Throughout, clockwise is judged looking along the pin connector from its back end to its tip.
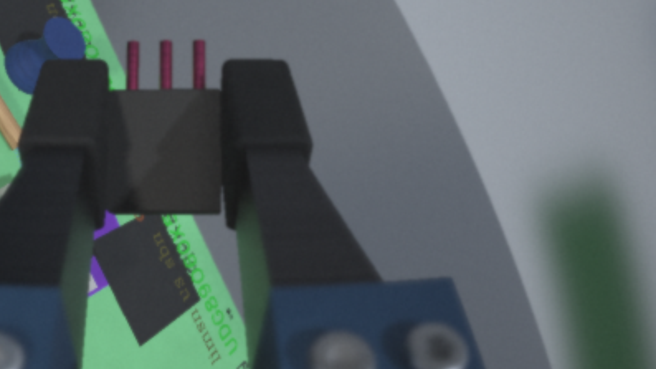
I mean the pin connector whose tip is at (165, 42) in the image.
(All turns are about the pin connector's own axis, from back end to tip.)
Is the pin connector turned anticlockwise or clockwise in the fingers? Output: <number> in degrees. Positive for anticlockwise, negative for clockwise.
4
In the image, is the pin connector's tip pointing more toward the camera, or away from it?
Away
